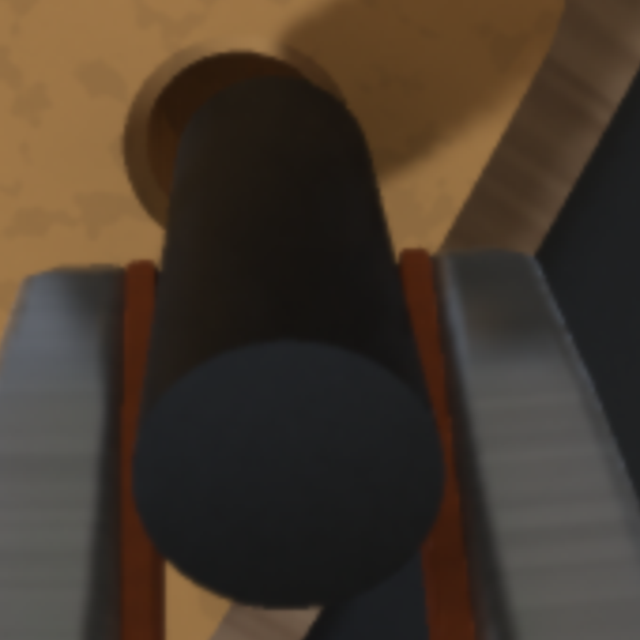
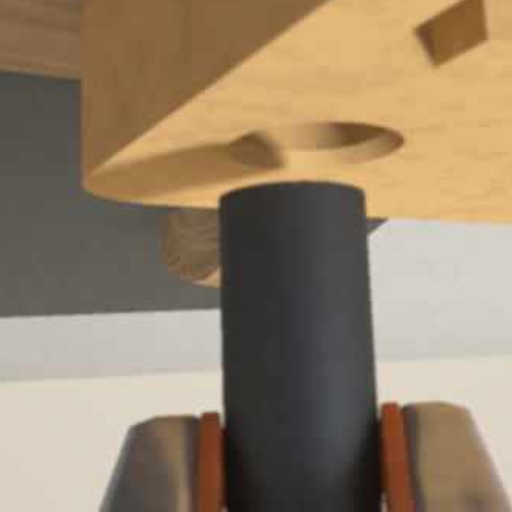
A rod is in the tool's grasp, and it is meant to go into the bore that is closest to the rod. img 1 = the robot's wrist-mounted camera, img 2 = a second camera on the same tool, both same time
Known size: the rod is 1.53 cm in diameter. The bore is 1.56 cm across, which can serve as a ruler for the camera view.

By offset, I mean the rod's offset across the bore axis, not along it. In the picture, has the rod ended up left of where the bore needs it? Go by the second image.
Yes
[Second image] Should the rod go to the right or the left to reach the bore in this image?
The right
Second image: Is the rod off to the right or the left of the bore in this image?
The left
